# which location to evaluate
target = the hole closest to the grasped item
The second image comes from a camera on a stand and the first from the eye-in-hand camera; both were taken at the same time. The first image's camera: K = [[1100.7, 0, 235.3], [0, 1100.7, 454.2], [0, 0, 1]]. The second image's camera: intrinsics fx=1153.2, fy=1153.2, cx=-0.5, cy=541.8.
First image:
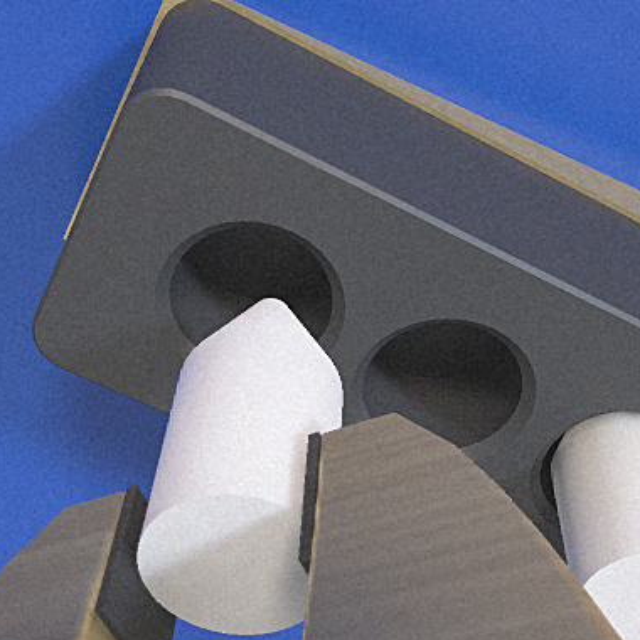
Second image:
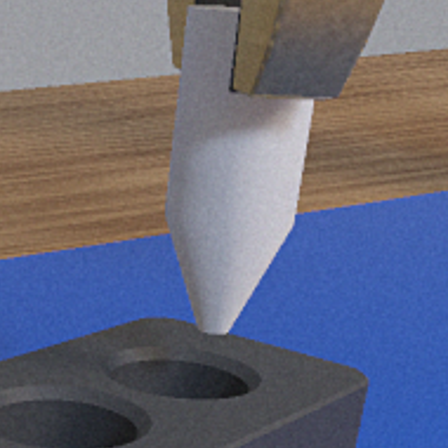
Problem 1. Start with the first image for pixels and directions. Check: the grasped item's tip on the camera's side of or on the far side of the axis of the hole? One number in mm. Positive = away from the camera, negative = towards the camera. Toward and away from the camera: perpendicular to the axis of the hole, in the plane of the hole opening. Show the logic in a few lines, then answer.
The first image: leading end at (271, 314), hole at (249, 307)
The second image: leading end at (213, 329), hole at (180, 371)
Let g be the gap along the axis, d the offset away from the first image's camera, and s the offset to the right in the first image
s ≈ 3.2 mm
In the first image it looks 0.4 mm out along the axis: 0.54 g + 0.84 d - 0.02 s = 0.4
In the second image it looks 7.5 mm out along the axis: 0.95 g + 0.07 d - 0.3 s = 7.5
Solving: g = 9.3 mm, d = -5.4 mm
Answer: -5.4

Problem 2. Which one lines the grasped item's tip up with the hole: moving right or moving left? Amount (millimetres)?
Left, 3.2 mm
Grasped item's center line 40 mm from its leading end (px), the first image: (243, 511)
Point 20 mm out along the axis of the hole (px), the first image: (235, 388)
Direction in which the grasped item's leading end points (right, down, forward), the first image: [0.10, -0.64, 0.76]
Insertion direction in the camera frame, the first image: [0.10, -0.64, 0.76]
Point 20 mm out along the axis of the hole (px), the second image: (194, 257)
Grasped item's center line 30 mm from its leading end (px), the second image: (239, 142)
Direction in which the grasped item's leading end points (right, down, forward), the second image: [-0.05, 0.89, 0.46]
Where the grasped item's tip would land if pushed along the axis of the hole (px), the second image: (205, 382)
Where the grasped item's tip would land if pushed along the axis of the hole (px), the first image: (276, 279)
